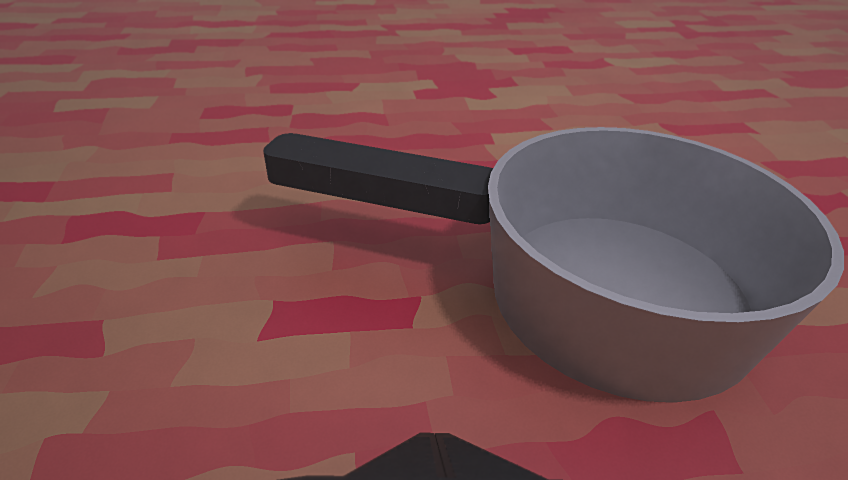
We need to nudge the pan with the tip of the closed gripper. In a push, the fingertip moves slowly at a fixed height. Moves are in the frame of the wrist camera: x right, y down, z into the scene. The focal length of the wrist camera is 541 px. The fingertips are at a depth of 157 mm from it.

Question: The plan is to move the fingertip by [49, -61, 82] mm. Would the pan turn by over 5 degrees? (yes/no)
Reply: yes
